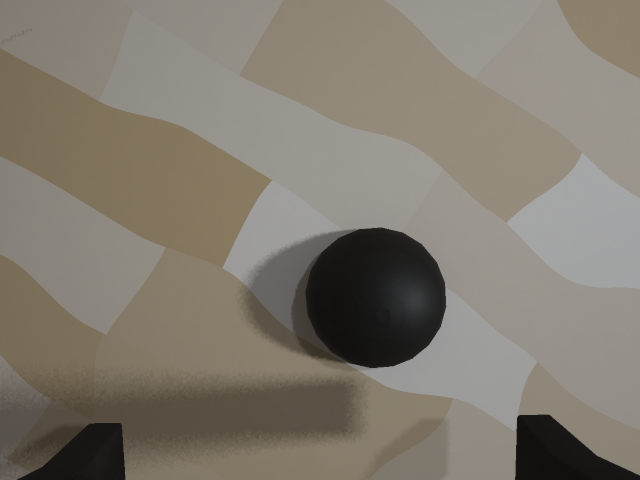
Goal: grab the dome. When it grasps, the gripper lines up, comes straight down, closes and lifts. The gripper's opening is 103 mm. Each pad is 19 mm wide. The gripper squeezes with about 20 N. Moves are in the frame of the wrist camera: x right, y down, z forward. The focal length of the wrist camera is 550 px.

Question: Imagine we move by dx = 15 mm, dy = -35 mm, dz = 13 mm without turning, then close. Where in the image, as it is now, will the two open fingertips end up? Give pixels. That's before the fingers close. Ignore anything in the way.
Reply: (191, 316) and (551, 309)

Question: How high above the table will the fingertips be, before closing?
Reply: 14 mm

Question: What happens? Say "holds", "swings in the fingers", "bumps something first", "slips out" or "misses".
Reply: slips out
